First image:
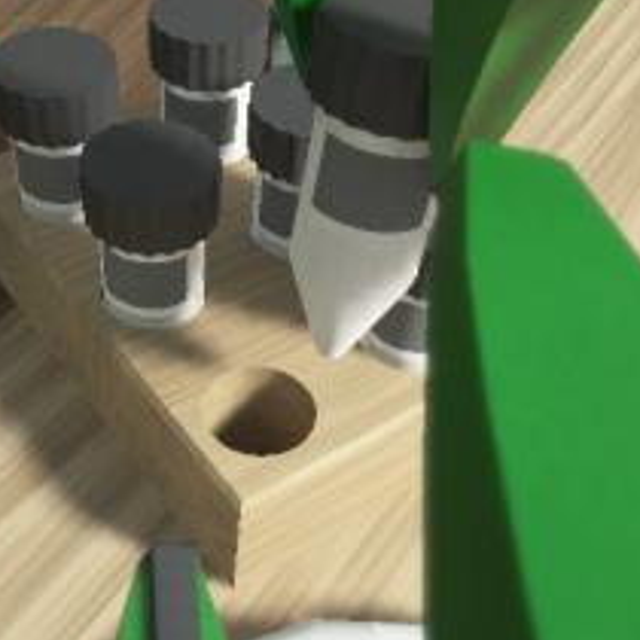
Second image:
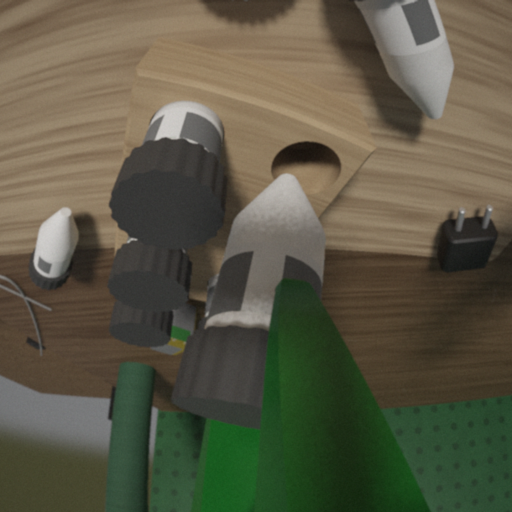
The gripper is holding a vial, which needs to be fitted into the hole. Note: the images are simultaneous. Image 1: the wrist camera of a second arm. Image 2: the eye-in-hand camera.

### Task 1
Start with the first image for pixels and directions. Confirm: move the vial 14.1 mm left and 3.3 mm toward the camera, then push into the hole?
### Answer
No. Swing the vial's rear end 4° left and 8° toward the camera, pivoting on its tip. Then make that move, and push it straight in.
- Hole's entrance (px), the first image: (259, 409)
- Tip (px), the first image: (330, 348)
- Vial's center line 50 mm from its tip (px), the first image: (382, 143)
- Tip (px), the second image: (287, 181)
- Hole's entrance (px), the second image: (306, 169)
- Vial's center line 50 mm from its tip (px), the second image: (263, 320)
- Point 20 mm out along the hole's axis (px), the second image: (311, 205)
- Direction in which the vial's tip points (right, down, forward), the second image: [0.19, -0.89, 0.41]
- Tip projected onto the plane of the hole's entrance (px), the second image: (284, 145)
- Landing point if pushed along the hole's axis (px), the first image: (319, 407)
